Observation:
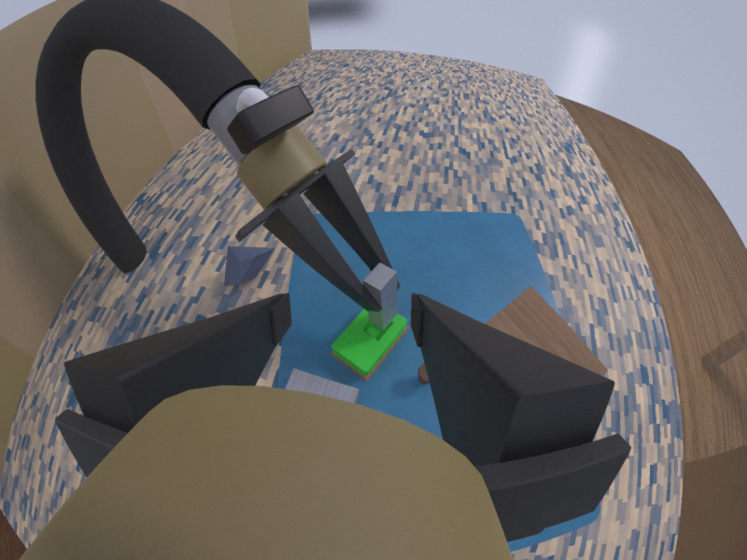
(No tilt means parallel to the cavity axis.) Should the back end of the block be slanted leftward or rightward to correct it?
It should be slanted rightward.
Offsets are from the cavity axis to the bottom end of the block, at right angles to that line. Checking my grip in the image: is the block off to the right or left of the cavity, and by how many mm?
Right, 6 mm
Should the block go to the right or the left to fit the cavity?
It should go to the left.
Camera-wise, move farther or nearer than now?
Nearer
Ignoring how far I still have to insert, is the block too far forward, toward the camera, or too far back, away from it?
It's too far back.
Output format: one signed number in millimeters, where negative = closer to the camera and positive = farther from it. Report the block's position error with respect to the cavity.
4
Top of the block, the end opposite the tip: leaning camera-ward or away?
Away
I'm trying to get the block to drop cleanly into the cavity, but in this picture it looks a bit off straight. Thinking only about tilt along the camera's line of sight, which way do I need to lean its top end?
Toward the camera
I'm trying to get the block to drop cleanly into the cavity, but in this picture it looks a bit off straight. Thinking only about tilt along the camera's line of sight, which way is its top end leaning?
Away from the camera
